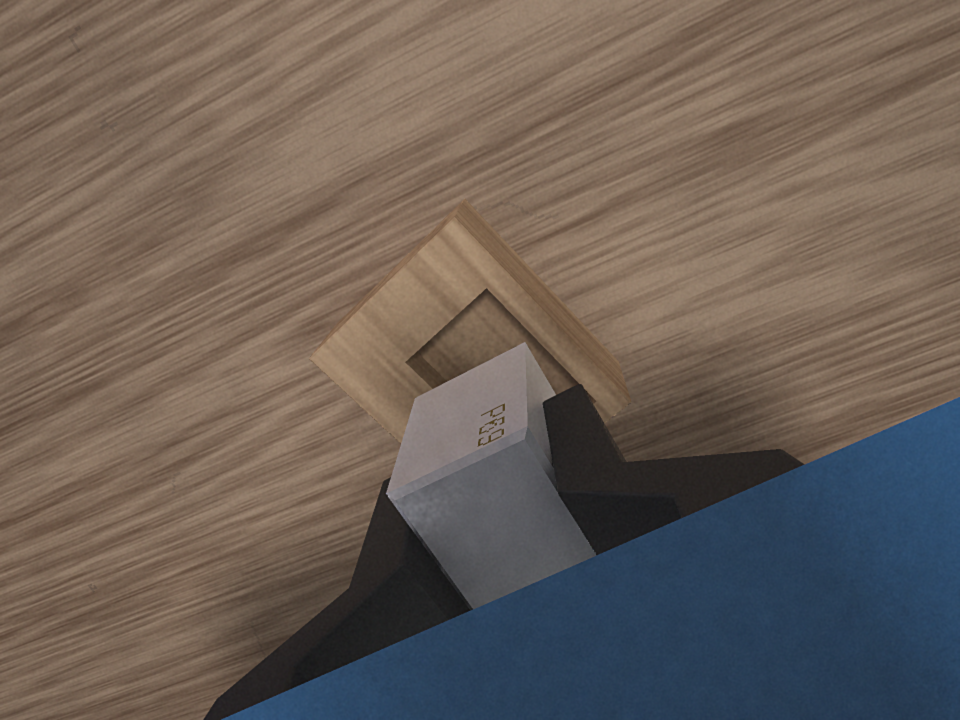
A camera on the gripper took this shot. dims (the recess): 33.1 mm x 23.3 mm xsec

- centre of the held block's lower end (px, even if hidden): (514, 440)
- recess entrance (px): (501, 381)
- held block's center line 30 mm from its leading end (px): (513, 552)
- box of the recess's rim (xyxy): [405, 288, 596, 466]
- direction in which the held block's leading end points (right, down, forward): [0.05, -0.39, 0.92]
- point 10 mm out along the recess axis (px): (499, 402)
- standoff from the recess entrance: 26.7 mm
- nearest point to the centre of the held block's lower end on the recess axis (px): (495, 443)
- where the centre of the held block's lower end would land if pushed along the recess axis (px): (516, 379)
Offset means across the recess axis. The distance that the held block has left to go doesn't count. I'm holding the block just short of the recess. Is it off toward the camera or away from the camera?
It's off toward the camera.
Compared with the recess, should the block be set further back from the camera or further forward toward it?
Further back
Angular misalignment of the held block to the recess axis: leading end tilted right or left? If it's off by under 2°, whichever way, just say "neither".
neither
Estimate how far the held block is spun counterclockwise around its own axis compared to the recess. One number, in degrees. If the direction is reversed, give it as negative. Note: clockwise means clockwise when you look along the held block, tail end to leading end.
-14
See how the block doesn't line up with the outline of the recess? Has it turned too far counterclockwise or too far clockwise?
clockwise
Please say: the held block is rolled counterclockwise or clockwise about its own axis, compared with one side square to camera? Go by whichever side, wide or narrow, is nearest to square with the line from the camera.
counterclockwise
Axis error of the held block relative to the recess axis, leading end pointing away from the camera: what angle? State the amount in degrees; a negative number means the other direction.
-1
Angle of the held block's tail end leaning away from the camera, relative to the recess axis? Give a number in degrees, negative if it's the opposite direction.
1
